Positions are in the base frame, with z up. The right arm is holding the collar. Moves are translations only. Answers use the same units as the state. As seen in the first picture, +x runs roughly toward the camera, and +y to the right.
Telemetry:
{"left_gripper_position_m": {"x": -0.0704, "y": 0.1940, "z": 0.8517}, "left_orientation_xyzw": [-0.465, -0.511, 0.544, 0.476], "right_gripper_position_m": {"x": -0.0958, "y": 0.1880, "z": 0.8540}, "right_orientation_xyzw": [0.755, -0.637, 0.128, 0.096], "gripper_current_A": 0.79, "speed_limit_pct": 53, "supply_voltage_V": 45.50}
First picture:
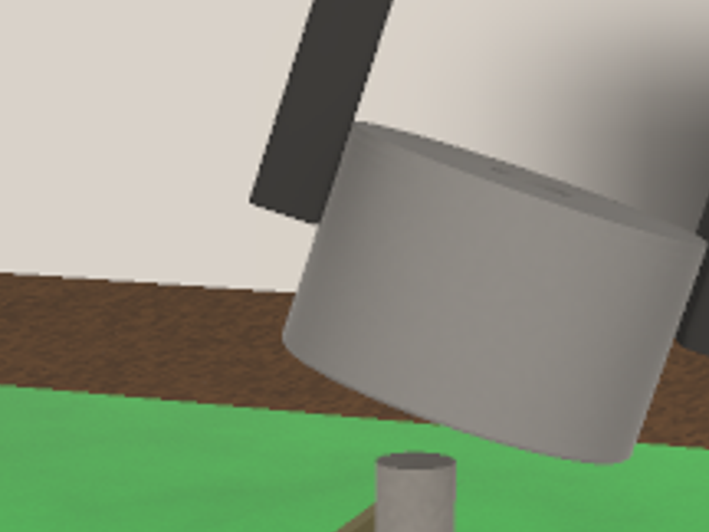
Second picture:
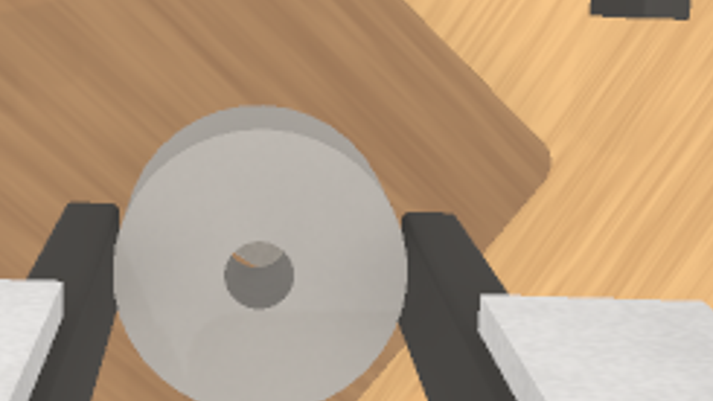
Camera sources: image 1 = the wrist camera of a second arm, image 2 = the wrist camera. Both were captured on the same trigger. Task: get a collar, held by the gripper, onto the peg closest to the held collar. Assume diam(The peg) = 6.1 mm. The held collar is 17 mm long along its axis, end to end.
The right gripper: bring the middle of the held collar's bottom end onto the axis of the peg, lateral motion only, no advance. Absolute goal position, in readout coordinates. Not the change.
{"x": -0.0968, "y": 0.1849, "z": 0.8540}
